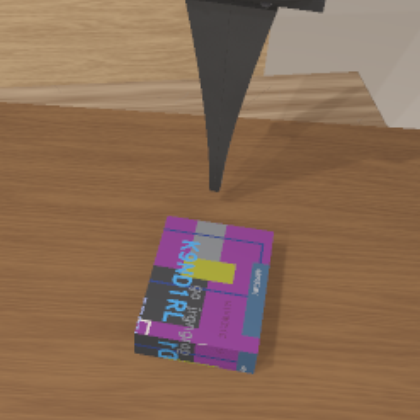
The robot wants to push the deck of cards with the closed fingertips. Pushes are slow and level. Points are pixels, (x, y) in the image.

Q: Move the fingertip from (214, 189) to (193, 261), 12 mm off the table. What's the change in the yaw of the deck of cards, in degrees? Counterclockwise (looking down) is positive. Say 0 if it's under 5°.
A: 7
